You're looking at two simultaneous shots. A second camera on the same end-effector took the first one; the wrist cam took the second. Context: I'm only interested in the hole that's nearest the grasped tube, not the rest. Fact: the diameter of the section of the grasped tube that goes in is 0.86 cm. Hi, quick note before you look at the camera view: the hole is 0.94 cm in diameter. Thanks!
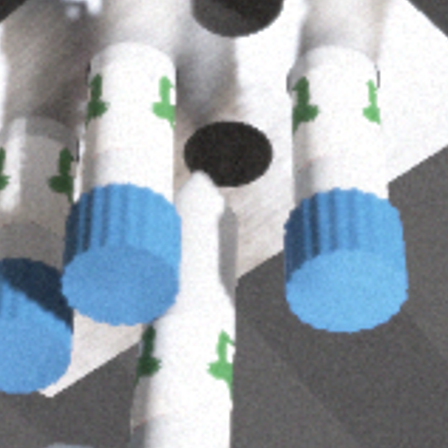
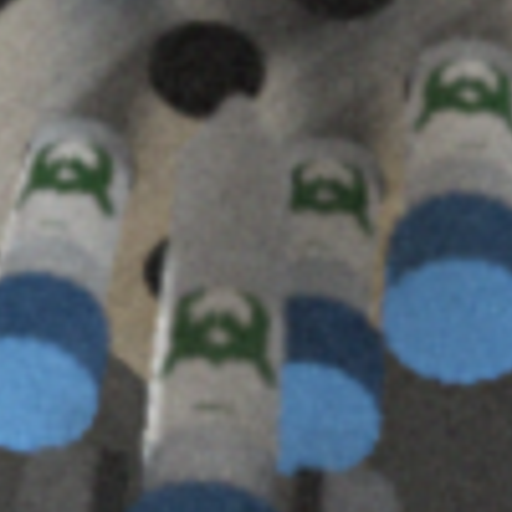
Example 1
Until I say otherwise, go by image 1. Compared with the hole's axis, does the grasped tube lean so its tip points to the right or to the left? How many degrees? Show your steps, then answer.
Tip at (199, 179)
30 mm back along its center line: (183, 382)
If it were straight, that would be at (195, 402)
The difference has a component of 12.4 px to the left
At about 10.99 px/mm, that's 12.4 / 10.99 = 1.1 mm
Its rear end leans asin(1.1 / 30) = 2° that way, so its tip points to the right
Final answer: Right, 2 degrees
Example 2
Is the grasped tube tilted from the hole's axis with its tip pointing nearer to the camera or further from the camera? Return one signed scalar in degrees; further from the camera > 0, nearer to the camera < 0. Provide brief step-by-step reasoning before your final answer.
Tip at (199, 179)
30 mm back along its center line: (183, 382)
If it were straight, that would be at (195, 402)
The difference has a component of 18.7 px nearer to the camera
At about 7.09 px/mm, that's 18.7 / 7.09 = 2.6 mm
Its rear end leans asin(2.6 / 30) = 5° that way, so its tip points further from the camera
Final answer: 5
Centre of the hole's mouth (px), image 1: (228, 154)
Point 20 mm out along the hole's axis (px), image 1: (228, 292)
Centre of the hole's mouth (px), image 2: (206, 71)
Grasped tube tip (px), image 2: (239, 106)
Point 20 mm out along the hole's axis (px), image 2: (179, 220)
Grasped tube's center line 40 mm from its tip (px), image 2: (208, 489)
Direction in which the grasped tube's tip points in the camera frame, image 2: [0.11, -0.67, 0.74]
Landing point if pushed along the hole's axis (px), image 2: (243, 76)
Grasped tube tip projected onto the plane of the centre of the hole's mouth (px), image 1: (200, 152)
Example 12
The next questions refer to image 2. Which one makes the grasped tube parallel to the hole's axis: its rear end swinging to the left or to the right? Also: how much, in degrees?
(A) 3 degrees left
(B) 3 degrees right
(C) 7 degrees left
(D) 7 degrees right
A
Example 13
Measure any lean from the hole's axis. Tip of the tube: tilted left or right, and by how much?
Left by 3°
